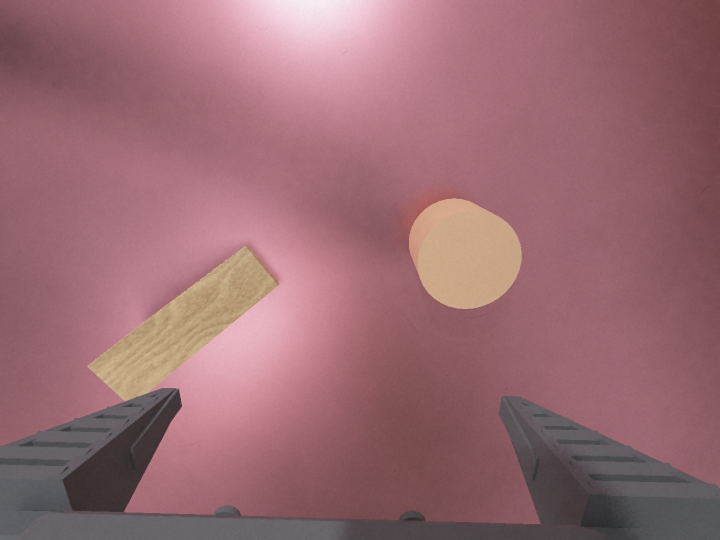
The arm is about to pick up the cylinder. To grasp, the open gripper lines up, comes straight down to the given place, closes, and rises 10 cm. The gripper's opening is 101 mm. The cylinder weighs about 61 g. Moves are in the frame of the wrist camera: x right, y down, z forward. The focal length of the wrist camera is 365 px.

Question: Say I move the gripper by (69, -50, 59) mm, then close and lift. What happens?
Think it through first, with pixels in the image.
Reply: Open fingertips: (385, 251) and (598, 254)
Their height above the table: 31 mm
Way in: clear.
The fingers overlap it by 8 mm from their tips.
Width at the pads: 46 mm
Once gripped, the pads press on it head-on.
Weight: about 61 g
Center of mass: (459, 250), 2 mm horizontally from the middle of where it's gripped
The pads can hold that.
Answer: It's held firmly, and lifts cleanly.

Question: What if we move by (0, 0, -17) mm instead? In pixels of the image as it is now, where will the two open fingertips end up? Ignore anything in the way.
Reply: (151, 418) and (523, 427)

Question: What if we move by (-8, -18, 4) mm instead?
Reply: (164, 338) and (471, 345)

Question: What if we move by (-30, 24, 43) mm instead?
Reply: (161, 416) and (392, 422)

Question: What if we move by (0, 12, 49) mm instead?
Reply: (234, 385) and (457, 390)

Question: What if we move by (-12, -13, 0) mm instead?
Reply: (144, 356) and (462, 363)

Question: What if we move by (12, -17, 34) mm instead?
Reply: (250, 327) and (496, 332)

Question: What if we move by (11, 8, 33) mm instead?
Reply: (247, 388) and (495, 394)
